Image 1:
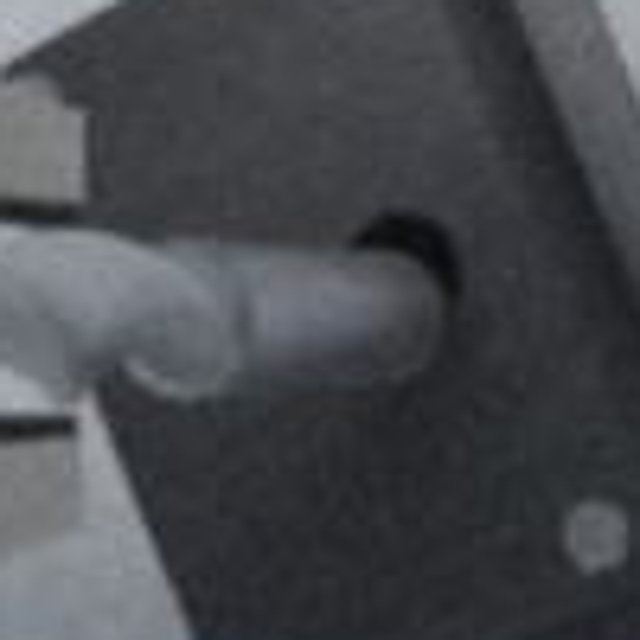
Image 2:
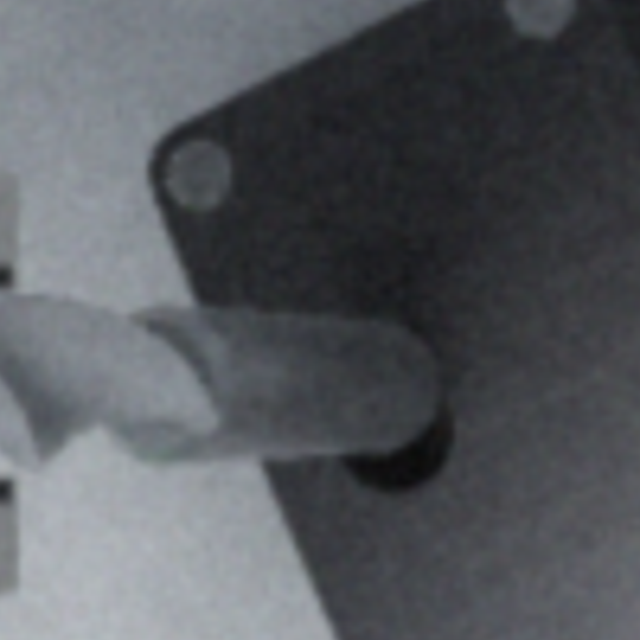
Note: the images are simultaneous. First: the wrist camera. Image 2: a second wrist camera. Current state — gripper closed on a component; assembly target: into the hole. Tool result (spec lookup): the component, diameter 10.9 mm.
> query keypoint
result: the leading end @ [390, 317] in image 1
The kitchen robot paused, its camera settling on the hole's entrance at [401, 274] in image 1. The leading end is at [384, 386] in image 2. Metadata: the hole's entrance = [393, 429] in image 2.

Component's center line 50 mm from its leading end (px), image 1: [158, 318]
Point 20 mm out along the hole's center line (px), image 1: [318, 270]
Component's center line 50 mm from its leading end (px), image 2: [133, 385]
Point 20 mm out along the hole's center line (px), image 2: [315, 434]
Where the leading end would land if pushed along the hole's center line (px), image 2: [394, 386]
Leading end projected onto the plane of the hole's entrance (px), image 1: [400, 317]
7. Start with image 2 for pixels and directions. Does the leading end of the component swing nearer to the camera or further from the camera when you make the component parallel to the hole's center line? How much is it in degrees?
Further, 1.4 degrees
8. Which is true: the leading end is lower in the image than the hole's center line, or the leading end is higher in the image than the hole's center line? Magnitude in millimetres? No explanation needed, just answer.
Higher, 3.8 mm
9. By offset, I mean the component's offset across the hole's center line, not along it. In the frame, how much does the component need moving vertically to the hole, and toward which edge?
3.8 mm, toward the bottom edge
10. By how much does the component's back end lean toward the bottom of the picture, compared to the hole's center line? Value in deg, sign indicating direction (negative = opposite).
-0.2
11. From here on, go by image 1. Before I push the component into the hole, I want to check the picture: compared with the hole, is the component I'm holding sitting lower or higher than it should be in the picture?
lower
